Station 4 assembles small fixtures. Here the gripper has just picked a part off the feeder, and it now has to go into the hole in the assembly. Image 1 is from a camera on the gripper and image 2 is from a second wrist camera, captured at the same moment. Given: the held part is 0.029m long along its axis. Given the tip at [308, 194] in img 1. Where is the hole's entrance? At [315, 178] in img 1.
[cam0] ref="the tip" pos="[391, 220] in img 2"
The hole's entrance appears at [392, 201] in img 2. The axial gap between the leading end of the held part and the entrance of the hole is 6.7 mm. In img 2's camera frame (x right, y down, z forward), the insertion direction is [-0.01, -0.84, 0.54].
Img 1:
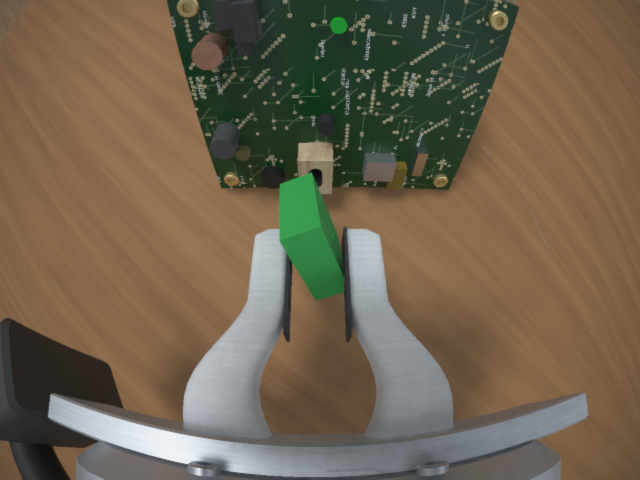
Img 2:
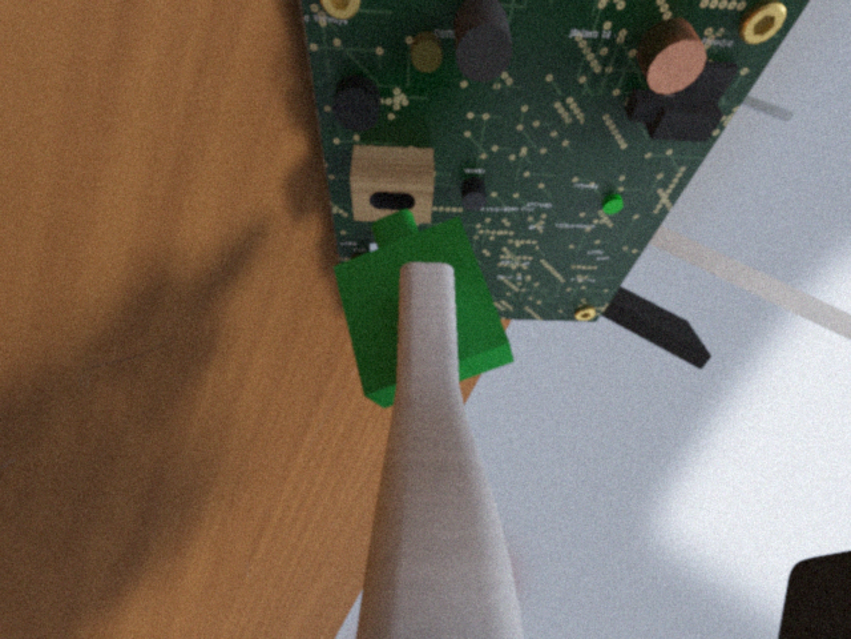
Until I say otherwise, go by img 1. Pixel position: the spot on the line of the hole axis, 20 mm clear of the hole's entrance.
[315, 233]
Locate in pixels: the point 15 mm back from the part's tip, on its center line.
[312, 227]
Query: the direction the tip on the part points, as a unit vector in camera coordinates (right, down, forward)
[-0.10, -0.65, 0.75]
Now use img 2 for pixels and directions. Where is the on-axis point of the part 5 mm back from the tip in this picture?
[399, 243]
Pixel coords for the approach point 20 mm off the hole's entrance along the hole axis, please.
[388, 290]
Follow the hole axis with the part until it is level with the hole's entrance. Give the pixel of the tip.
[392, 192]
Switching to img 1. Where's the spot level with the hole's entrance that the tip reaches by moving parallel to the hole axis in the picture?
[308, 178]
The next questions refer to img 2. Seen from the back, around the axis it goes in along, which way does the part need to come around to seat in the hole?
Clockwise
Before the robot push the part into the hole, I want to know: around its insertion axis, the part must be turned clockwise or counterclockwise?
Clockwise
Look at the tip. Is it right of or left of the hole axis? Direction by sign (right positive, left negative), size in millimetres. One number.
0
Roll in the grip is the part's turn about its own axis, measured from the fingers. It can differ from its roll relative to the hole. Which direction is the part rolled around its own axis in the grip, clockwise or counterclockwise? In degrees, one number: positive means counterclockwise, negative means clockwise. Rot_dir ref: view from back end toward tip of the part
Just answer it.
+20
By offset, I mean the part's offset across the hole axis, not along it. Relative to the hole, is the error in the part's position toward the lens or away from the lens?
Toward the lens
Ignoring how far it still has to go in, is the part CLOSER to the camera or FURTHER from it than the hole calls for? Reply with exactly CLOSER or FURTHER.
CLOSER
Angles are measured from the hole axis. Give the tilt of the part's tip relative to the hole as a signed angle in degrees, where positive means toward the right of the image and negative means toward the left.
-16°
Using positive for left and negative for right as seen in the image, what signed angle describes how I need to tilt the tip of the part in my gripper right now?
-16°
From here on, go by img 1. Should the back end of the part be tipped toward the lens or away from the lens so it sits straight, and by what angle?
Away from the lens, 16°
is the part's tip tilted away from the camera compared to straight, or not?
yes
